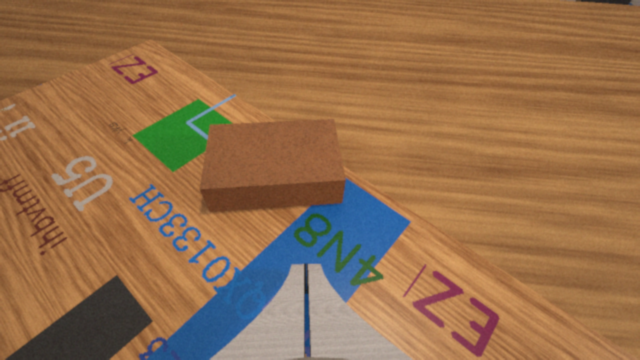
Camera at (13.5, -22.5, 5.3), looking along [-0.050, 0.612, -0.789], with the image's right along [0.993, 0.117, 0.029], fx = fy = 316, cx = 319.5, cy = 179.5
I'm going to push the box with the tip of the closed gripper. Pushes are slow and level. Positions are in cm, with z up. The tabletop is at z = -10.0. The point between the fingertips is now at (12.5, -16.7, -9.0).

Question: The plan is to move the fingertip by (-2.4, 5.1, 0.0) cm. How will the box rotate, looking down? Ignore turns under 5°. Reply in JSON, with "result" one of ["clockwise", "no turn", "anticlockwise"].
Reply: {"result": "no turn"}
